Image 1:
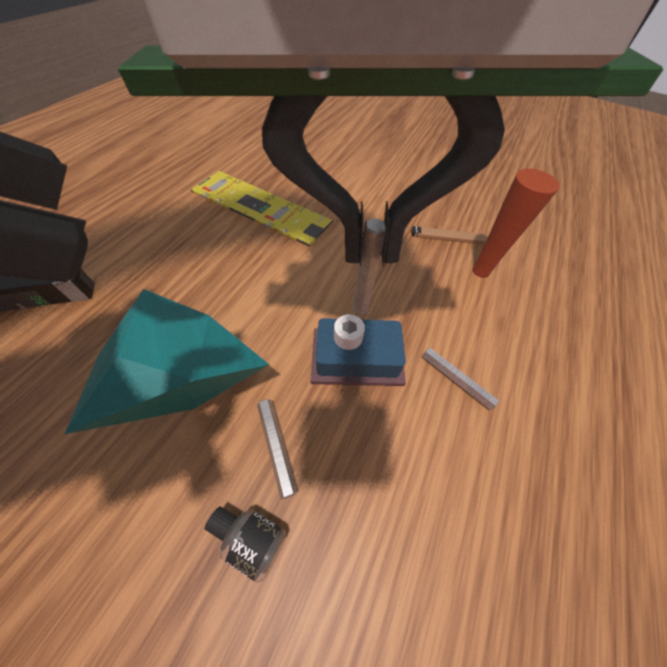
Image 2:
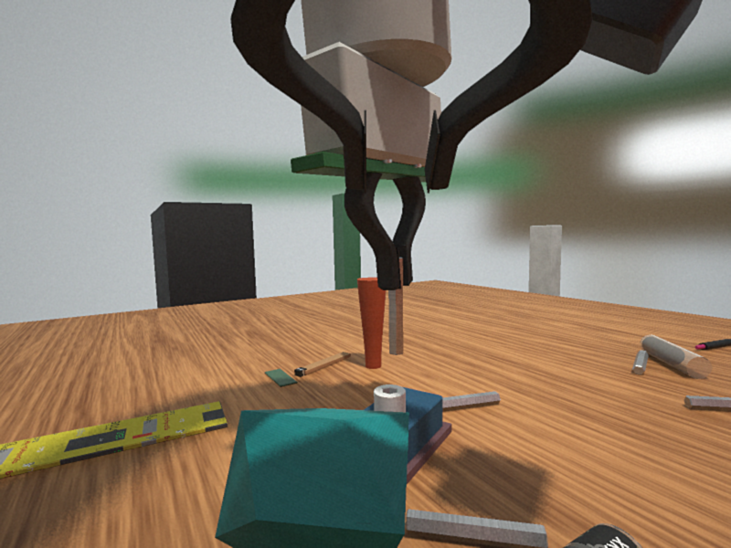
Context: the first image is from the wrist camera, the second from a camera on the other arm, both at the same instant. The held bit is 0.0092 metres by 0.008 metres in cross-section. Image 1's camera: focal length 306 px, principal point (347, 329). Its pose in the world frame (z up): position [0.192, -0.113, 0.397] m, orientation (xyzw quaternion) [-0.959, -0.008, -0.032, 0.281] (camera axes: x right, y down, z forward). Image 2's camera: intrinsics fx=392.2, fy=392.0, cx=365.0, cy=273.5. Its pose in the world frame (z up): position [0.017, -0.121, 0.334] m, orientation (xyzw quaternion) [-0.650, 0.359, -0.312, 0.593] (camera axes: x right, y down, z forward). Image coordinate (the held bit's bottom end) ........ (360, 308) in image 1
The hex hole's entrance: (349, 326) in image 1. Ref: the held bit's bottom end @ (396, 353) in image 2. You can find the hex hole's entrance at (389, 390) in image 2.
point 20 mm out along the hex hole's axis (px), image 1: (352, 306)
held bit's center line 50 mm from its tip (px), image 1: (374, 234)
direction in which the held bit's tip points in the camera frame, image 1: [-0.08, 0.54, 0.84]
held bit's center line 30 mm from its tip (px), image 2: (395, 301)
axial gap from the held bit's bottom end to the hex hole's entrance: 2.10 cm
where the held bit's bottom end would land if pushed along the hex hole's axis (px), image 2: (396, 388)
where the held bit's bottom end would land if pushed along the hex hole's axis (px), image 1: (356, 329)

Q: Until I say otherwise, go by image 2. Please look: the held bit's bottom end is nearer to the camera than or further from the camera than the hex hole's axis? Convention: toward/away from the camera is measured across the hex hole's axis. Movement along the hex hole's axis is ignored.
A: further

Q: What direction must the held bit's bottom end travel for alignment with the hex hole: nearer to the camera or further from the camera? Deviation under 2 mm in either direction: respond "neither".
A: nearer

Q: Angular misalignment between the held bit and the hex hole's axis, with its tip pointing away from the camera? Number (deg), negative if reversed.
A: 0

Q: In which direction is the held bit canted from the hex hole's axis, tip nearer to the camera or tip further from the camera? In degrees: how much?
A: 0 degrees

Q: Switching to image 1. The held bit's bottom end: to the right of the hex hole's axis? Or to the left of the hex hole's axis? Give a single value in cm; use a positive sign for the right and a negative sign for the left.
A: 0.44

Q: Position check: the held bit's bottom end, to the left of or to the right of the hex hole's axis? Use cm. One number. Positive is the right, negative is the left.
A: 0.44
